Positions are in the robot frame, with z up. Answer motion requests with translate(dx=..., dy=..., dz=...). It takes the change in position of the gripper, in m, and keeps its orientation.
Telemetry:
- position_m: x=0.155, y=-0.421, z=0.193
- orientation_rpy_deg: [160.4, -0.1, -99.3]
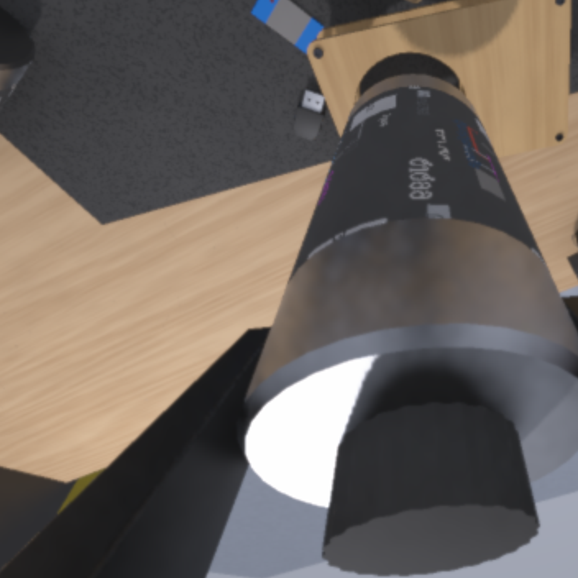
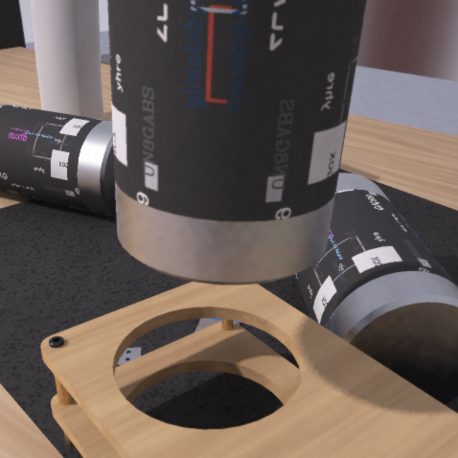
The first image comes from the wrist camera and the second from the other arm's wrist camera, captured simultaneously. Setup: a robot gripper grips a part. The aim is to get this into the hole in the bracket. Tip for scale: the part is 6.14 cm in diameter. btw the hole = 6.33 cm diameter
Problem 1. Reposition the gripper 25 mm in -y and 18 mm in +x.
translate(dx=0.018, dy=-0.025, dz=0.000)
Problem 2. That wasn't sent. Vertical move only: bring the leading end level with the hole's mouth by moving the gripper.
translate(dx=0.000, dy=0.000, dz=-0.046)
